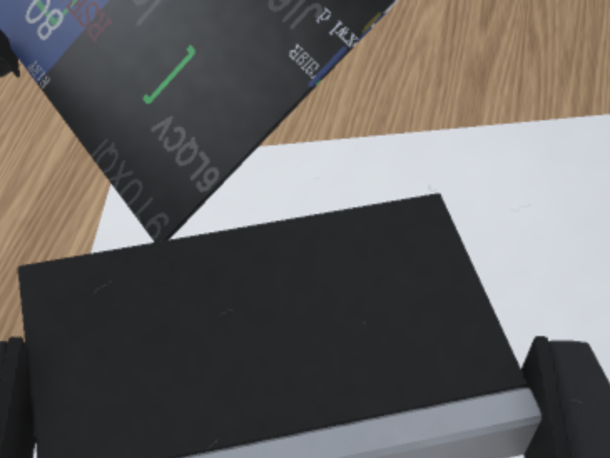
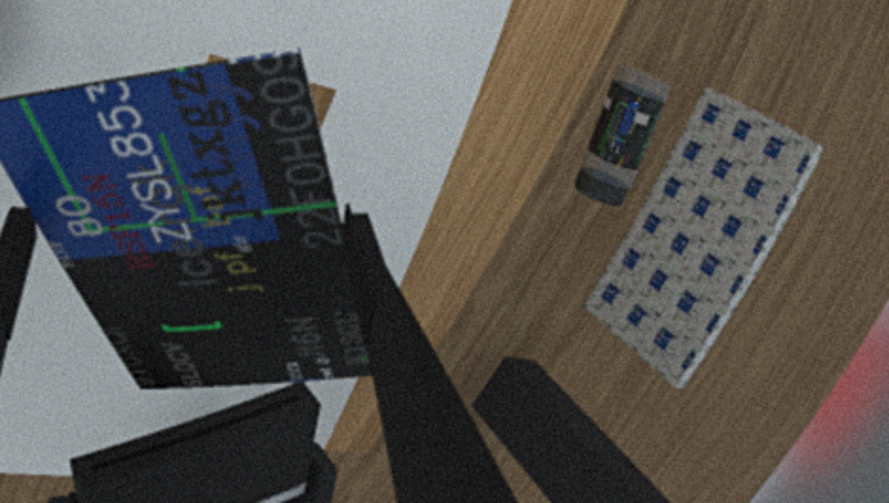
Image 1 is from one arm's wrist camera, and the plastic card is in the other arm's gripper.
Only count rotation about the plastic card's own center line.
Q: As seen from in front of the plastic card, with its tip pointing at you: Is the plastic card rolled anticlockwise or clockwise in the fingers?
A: anticlockwise
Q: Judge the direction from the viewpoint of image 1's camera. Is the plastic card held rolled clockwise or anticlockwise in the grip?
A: anticlockwise
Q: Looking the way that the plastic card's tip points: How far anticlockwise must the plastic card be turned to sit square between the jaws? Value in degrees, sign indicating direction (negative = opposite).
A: 7
